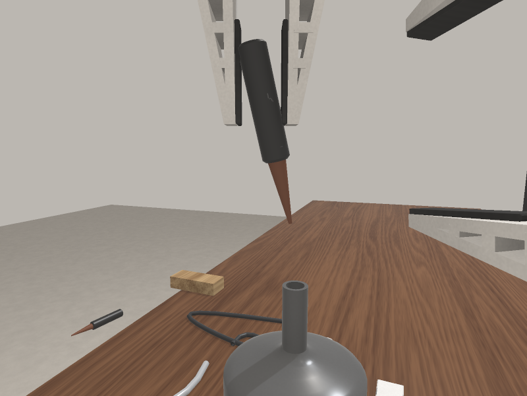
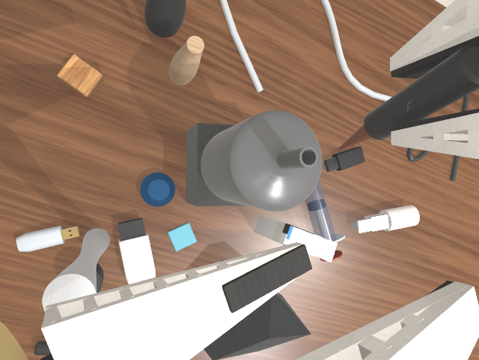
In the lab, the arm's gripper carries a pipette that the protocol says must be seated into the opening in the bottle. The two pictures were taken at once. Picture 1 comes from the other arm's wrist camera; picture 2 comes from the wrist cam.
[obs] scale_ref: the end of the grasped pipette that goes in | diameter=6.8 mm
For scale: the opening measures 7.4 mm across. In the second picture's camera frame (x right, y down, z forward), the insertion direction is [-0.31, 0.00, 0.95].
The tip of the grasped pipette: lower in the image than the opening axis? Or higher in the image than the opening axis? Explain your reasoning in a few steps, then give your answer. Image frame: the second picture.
Leading end at (340, 148), opening at (308, 157)
Gap along the axis ≈ 24.4 mm
Pushed straight in, it lands at (310, 152)
Its miss has a component of 4.3 px toward the top of the picture
Scale that way ≈ 2.14 px/mm
Offset = 4.3 / 2.14 = 2.0 mm
Final answer: higher
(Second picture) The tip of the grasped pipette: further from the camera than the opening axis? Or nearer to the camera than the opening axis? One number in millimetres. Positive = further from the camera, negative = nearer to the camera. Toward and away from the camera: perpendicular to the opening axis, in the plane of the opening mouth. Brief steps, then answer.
The second picture: leading end at (340, 148), opening at (308, 157)
The first picture: leading end at (290, 223), opening at (295, 285)
Let g be the gap along the axis, d the offset away from the second picture's camera, and s the offset downward in the second picture
s ≈ -2.0 mm
In the second picture it looks 12.8 mm out along the axis: 0.49 g + 0.87 d + 0.01 s = 12.8
In the first picture it looks 22.8 mm out along the axis: 0.92 g + 0.37 d + 0.08 s = 22.8
Solving: g = 24.6 mm, d = 0.9 mm
Final answer: 0.9
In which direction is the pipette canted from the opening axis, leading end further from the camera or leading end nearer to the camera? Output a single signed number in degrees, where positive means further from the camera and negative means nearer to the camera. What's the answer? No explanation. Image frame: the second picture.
3
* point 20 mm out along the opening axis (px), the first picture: (295, 235)
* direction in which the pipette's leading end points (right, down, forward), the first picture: [0.22, 0.95, 0.22]
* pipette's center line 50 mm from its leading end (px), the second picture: (431, 92)
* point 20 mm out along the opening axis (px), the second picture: (332, 154)
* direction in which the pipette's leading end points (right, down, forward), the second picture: [-0.22, 0.22, 0.95]
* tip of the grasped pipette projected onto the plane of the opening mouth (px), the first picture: (289, 284)
